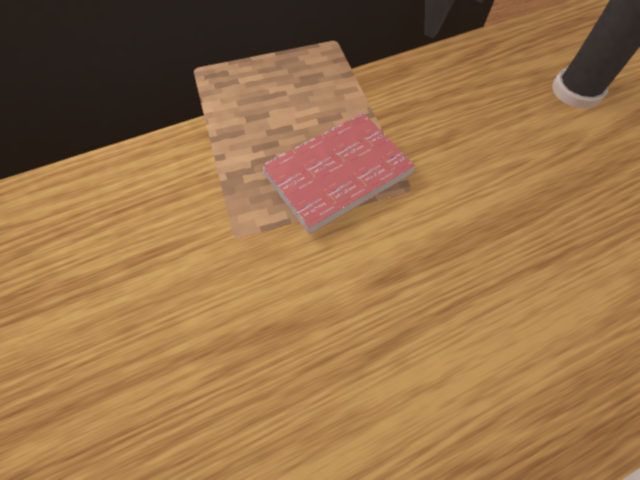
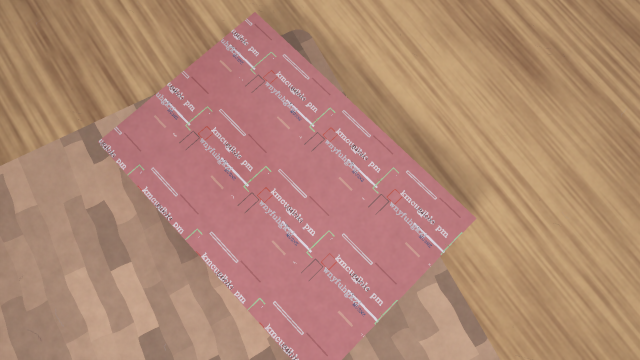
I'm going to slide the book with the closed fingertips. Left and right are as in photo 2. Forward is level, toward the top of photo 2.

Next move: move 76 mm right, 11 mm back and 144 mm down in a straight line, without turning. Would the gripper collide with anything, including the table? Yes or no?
No
